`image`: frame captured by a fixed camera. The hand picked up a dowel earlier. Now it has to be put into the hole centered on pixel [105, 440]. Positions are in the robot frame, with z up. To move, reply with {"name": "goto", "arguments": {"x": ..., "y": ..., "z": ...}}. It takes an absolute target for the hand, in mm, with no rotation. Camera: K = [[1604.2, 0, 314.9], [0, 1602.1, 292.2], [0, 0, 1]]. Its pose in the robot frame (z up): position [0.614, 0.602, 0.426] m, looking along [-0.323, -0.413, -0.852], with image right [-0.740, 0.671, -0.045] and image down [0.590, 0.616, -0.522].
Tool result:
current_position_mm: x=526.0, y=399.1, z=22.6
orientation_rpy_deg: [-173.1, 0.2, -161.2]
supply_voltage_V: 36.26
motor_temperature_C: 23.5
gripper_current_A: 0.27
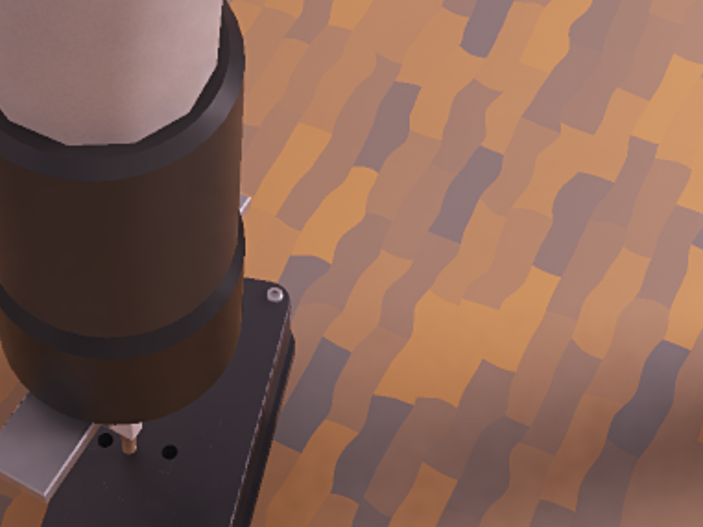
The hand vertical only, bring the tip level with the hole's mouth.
{"name": "goto", "arguments": {"x": 526.0, "y": 399.1, "z": 21.1}}
